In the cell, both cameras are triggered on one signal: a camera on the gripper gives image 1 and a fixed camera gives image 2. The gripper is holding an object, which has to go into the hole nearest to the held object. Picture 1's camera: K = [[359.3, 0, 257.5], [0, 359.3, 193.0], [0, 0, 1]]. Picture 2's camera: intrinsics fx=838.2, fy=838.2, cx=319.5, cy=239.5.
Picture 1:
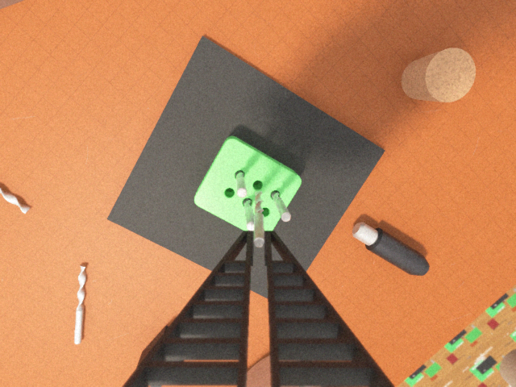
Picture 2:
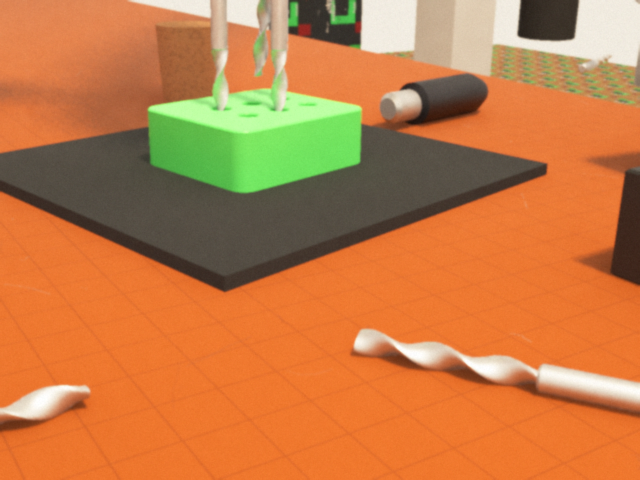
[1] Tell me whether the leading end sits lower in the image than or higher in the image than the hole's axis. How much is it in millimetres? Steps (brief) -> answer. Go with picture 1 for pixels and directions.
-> Leading end at [259, 192], hole at [257, 185]
Gap along the axis ≈ 8.5 mm
Pushed straight in, it lands at [257, 189]
Its miss has a component of 3.7 px down in the image
Scale that way ≈ 1.73 px/mm
Offset = 3.7 / 1.73 = 2.1 mm
Answer: lower, 2.1 mm
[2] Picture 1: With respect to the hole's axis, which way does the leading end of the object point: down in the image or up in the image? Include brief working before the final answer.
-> Leading end at [259, 192]
50 mm back along its center line: [258, 236]
If it were straight, that would be at [268, 221]
The difference has a component of 15.2 px down in the image
At about 2.31 px/mm, that's 15.2 / 2.31 = 6.6 mm
Its rear end leans asin(6.6 / 50) = 8° that way, so its leading end points up in the image
Answer: up
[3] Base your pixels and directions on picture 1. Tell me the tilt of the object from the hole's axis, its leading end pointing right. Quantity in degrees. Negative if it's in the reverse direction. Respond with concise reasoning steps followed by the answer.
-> Leading end at [259, 192]
50 mm back along its center line: [258, 236]
If it were straight, that would be at [268, 221]
The difference has a component of 9.2 px left
At about 2.43 px/mm, that's 9.2 / 2.43 = 3.8 mm
Its rear end leans asin(3.8 / 50) = 4° that way, so its leading end points right
Answer: 4
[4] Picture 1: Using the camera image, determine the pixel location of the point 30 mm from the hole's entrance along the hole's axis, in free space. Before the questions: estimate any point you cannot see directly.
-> [262, 198]
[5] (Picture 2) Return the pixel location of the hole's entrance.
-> [251, 103]
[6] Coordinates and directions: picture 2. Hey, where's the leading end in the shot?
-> [258, 74]
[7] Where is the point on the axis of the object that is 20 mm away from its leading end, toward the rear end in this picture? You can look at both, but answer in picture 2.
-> [264, 5]
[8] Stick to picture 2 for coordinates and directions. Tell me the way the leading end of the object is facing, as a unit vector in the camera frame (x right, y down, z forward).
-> [-0.13, 0.89, 0.44]
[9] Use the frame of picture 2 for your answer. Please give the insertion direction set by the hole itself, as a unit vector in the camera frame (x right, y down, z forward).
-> [-0.02, 0.94, 0.35]
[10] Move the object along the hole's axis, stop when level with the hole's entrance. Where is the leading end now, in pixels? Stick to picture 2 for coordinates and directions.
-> [258, 103]
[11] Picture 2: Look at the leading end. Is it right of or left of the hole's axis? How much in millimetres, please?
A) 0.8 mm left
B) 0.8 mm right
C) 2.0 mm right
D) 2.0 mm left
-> C
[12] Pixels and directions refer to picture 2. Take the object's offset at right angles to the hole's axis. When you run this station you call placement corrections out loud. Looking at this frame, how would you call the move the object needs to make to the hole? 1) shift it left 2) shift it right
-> 1
